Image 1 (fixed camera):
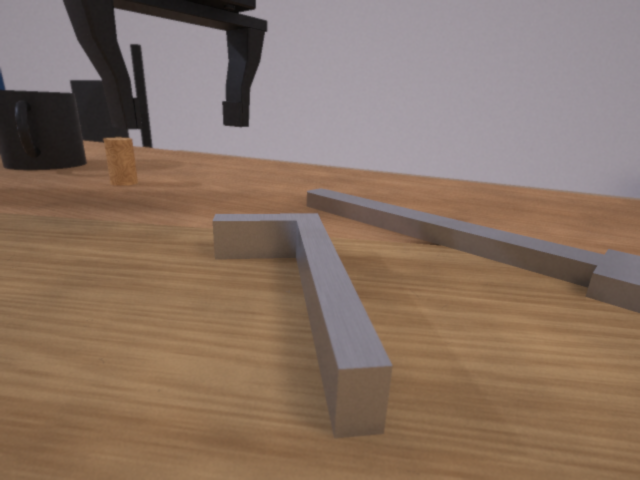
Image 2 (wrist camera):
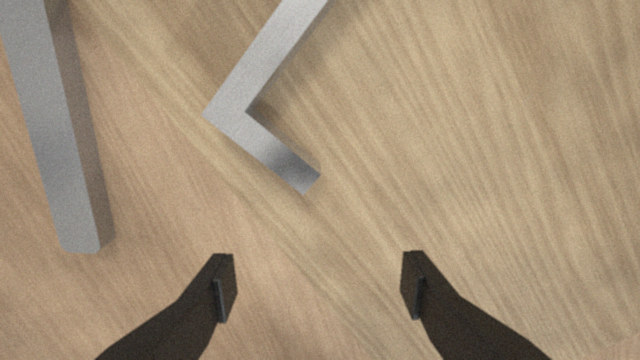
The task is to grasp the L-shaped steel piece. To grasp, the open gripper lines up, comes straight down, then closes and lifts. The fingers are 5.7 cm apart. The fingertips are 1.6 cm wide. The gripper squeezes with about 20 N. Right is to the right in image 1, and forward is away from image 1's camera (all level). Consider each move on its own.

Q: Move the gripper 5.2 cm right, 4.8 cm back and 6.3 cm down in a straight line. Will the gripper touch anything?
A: Yes

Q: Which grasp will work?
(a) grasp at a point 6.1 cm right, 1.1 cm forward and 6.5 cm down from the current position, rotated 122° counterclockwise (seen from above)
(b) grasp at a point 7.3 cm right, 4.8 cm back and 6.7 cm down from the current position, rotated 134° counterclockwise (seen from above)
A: (b)

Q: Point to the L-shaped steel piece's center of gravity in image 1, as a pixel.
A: (302, 268)

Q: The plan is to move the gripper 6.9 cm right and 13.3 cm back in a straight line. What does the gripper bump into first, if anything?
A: Nothing

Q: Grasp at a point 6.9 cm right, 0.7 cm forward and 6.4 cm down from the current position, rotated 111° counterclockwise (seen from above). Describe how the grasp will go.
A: It slips out as the fingers close.

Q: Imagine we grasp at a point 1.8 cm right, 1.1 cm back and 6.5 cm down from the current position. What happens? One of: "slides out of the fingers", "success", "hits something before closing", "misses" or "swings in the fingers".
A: swings in the fingers

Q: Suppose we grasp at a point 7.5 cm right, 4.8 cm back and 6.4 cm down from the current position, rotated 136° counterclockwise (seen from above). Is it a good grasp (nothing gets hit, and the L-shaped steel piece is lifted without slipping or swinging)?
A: Yes

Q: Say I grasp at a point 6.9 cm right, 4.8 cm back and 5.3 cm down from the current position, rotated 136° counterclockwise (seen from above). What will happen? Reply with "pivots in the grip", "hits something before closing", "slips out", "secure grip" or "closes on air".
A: secure grip

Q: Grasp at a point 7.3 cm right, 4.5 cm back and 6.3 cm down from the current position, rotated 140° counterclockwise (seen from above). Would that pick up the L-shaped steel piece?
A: Yes
